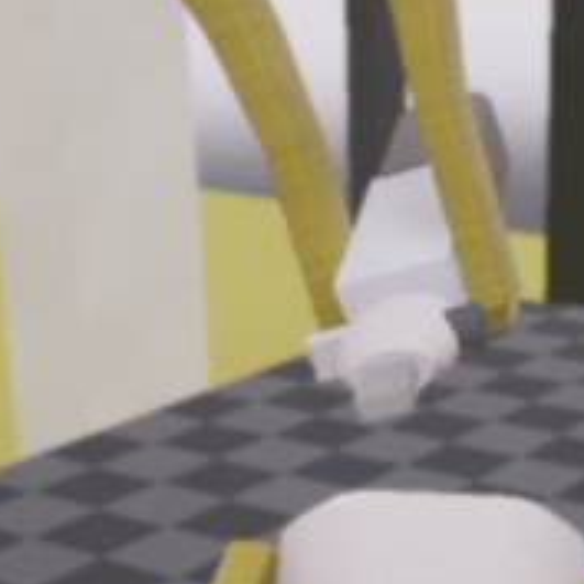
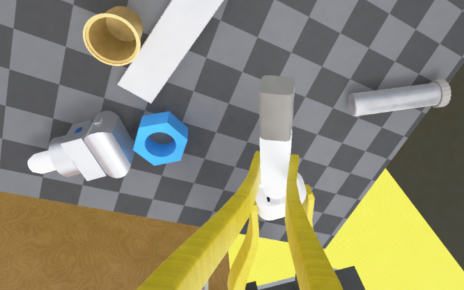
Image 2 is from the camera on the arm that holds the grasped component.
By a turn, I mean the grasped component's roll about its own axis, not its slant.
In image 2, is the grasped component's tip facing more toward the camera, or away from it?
away
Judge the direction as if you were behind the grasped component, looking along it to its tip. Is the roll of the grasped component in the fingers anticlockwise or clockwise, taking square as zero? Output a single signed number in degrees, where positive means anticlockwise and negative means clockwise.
0
